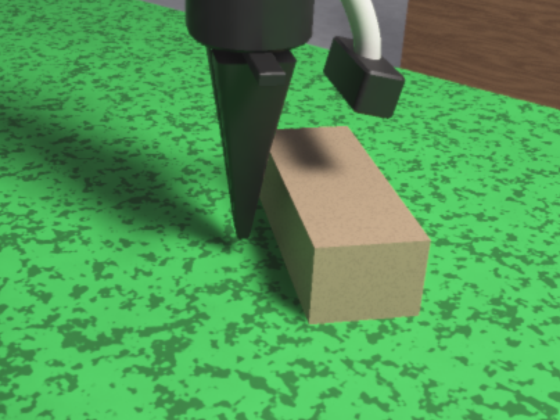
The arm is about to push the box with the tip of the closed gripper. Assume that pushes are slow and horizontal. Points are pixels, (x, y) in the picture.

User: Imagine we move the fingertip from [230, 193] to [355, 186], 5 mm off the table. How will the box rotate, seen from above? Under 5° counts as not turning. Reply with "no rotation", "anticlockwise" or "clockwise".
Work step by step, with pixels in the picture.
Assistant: In the picture, it goes mostly right.
The center of mass is at [330, 212]. Projected to the push's height, it's at [328, 238].
The push's line passes above the center of mass.
Pushing right, above the center of mass, turns it clockwise.
Answer: clockwise
